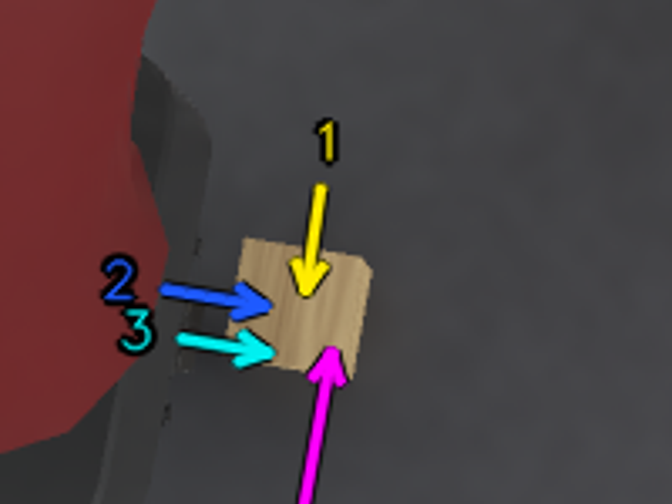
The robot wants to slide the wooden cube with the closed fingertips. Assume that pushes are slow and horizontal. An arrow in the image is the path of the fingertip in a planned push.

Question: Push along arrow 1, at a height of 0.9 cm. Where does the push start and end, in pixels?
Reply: From [320, 188] to [305, 290]

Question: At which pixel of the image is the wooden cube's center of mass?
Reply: [300, 310]

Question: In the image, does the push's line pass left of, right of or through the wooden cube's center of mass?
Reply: Through it

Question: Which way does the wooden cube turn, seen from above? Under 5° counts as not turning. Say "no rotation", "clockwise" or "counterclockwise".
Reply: no rotation
